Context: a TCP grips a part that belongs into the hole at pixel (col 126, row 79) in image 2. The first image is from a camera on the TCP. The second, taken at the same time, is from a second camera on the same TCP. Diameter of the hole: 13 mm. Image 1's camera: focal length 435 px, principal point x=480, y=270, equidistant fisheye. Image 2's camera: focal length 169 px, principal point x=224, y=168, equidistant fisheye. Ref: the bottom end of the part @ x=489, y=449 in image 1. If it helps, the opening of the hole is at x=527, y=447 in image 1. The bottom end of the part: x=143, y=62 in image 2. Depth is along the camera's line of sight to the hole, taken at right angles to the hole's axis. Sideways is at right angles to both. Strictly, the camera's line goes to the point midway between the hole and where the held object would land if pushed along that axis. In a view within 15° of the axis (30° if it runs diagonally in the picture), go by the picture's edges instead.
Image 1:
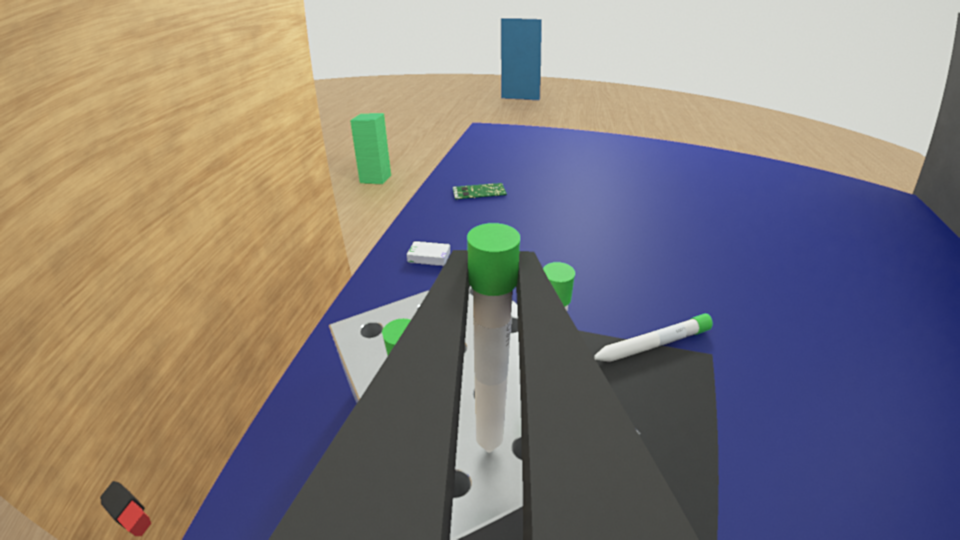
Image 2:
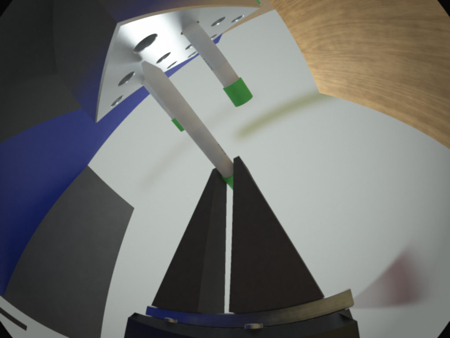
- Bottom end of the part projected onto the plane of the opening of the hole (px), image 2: x=142, y=60
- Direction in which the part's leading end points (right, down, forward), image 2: [-0.54, -0.68, -0.48]
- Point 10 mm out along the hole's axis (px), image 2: x=135, y=90
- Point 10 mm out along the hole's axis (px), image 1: x=528, y=435

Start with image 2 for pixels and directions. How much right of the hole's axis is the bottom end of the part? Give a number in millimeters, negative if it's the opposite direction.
+13.8

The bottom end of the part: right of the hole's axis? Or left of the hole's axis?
Right

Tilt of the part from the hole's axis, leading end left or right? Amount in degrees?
Right, 1°

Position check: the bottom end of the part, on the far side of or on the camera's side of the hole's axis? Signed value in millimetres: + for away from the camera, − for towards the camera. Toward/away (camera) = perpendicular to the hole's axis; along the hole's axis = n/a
-8.8

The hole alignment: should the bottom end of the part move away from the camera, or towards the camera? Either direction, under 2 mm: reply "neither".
Away
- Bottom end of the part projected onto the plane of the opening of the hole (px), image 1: x=489, y=450
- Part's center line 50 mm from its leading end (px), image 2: x=193, y=125
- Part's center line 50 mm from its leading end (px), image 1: x=491, y=376

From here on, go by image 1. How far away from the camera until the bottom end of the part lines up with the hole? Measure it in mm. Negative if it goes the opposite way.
+2.6

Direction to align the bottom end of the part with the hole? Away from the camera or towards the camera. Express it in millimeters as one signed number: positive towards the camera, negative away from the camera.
-2.6
